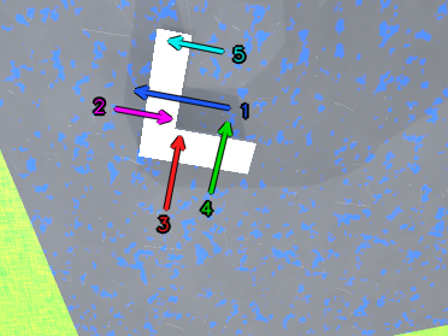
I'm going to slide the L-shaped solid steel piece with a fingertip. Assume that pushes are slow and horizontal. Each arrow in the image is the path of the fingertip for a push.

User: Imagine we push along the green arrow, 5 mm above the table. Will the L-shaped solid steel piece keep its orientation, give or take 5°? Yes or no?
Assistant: No
